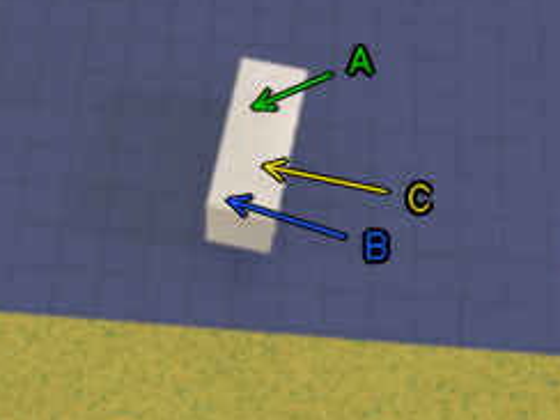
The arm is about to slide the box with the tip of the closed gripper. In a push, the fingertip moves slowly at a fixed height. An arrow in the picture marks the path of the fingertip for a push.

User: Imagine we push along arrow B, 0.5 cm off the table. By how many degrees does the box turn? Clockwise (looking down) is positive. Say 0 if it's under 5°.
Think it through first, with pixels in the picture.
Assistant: The push goes from [344, 236] to [229, 200].
In the picture, it goes mostly left.
The center of mass is at [255, 156]. Projected to the push's height, it's at [254, 170].
The push's line passes below the center of mass.
Pushing left, below the center of mass, turns it clockwise.
Answer: 32
